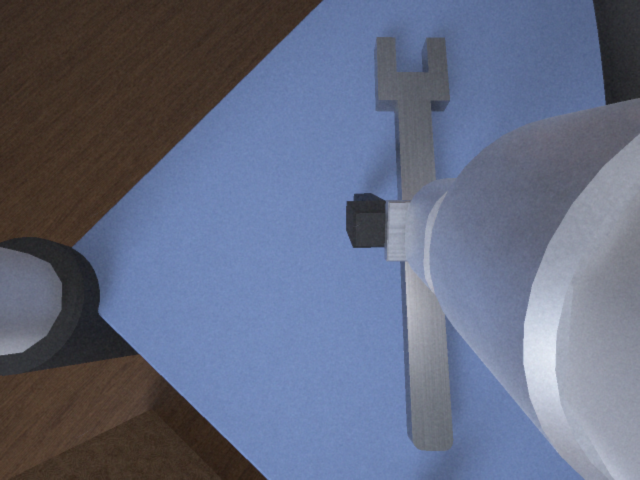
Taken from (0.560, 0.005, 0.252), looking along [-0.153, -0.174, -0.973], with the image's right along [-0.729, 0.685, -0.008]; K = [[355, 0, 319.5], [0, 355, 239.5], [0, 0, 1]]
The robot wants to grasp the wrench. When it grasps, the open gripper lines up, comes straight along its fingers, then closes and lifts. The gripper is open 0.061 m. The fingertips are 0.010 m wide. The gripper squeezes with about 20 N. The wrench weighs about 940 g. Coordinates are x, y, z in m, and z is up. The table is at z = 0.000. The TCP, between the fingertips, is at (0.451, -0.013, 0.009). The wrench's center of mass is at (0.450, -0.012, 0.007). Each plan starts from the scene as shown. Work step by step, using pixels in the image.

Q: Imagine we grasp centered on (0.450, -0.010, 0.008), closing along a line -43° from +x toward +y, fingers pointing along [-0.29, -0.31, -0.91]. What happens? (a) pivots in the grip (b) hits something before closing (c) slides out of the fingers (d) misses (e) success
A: Open fingertips: (376, 203) and (460, 202)
Their height above the table: 0.008 m
Way in: clear.
The fingers overlap it by 0.010 m from their tips.
Width at the pads: 0.024 m
Once gripped, the pads press on it head-on.
Weight: about 940 g
Center of mass: (416, 200)
The pads can hold that.
Answer: e

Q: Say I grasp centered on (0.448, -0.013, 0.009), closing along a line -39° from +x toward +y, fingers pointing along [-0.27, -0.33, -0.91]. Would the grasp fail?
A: Open fingertips: (376, 200) and (460, 194)
Their height above the table: 0.009 m
Way in: clear.
The fingers overlap it by 0.008 m from their tips.
Width at the pads: 0.025 m
Once gripped, the pads press on it about 5° from head-on.
Weight: about 940 g
Center of mass: (416, 200)
The pads can hold that.
Answer: No

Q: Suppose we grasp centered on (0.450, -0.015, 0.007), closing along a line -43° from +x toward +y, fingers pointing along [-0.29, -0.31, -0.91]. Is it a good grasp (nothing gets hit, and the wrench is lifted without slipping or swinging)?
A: Open fingertips: (371, 198) and (455, 197)
Their height above the table: 0.007 m
Way in: clear.
The fingers overlap it by 0.011 m from their tips.
Width at the pads: 0.024 m
Once gripped, the pads press on it head-on.
Weight: about 940 g
Center of mass: (416, 200)
The pads can hold that.
Answer: Yes
